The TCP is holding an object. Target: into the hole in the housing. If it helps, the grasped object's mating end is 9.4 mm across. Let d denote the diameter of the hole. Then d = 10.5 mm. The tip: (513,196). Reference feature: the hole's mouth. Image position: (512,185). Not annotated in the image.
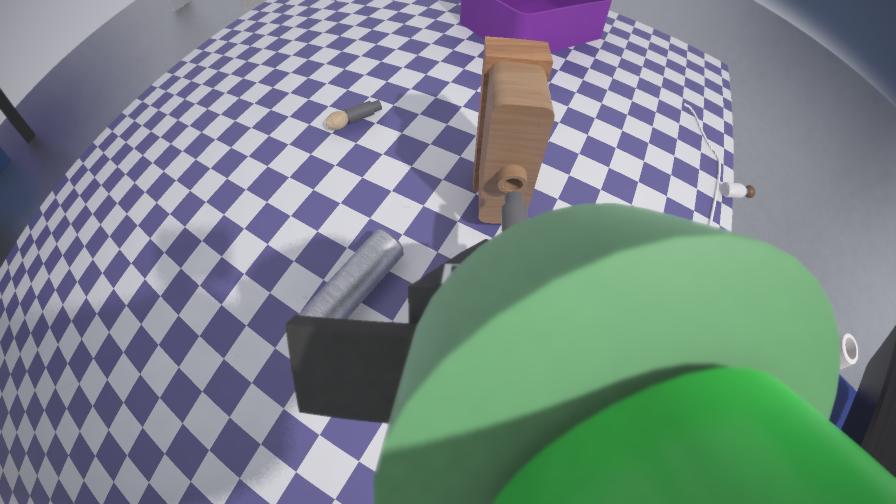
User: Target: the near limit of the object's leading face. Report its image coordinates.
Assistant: (513,191)
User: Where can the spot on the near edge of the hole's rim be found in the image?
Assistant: (512,178)
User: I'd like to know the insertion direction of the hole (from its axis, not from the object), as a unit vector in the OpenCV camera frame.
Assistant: [0.04, -0.87, 0.49]
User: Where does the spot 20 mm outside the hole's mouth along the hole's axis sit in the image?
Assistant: (514,215)
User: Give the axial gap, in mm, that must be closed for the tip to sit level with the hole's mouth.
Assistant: 10.3 mm
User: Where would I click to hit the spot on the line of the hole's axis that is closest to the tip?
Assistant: (513,200)
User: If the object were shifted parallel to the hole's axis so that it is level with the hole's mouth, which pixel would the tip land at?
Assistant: (512,180)
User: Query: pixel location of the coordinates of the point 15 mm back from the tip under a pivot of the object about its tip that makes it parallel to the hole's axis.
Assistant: (515,220)
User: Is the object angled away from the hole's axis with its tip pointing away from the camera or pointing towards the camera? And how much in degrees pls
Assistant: 0°
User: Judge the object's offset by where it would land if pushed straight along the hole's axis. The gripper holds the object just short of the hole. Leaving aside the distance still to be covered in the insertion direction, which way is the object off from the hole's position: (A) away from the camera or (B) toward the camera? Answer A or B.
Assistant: B
